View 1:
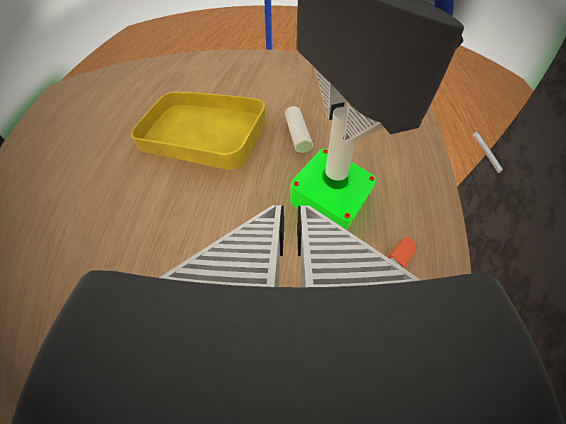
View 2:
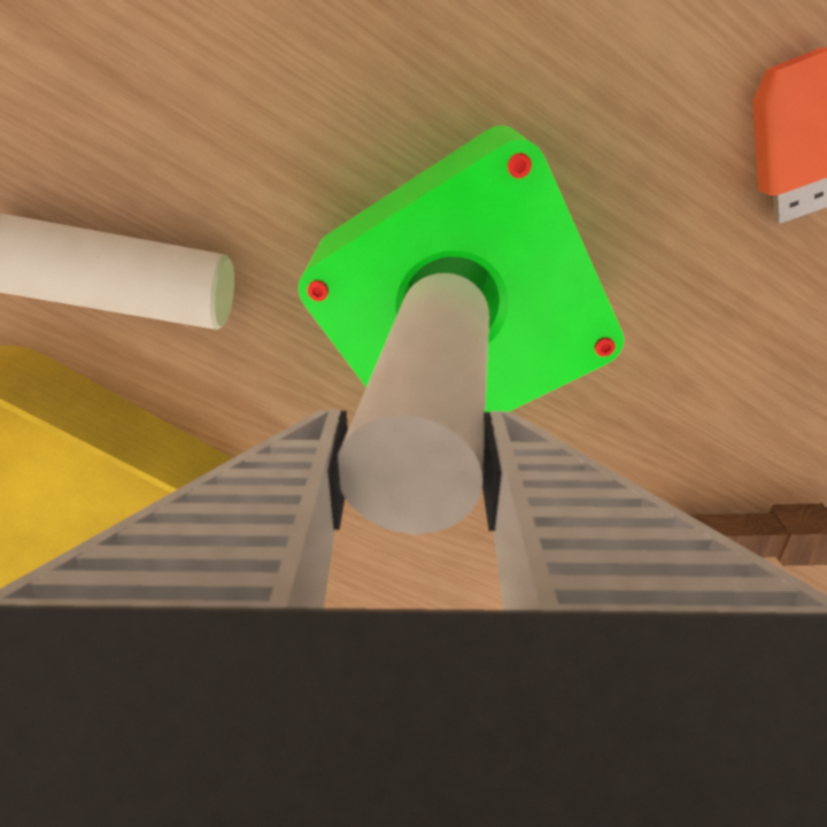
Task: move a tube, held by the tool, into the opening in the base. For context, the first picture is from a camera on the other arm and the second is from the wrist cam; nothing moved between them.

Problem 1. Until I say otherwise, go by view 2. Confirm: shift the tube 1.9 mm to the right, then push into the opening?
No. Swing the tube's tail end 6.8 degrees to the right and 2.2 degrees away from the viewer, pivoting on its tip. Then make that move, and guide it straight in.
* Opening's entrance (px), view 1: (336, 177)
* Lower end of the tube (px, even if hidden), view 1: (336, 172)
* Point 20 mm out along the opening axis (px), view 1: (340, 164)
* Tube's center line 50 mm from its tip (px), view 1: (344, 129)
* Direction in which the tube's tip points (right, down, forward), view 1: [0.01, 0.58, 0.81]
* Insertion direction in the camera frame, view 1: [-0.02, 0.48, 0.88]
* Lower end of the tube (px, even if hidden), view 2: (444, 315)
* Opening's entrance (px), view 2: (451, 307)
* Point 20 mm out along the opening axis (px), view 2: (456, 340)
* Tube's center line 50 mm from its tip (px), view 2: (420, 422)
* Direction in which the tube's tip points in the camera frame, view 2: [0.13, -0.51, 0.85]
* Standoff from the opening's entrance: 5.1 mm
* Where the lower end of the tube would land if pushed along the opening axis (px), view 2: (444, 307)
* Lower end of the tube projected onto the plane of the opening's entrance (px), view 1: (335, 175)
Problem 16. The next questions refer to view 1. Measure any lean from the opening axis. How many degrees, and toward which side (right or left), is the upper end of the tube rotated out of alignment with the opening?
3.8° to the left
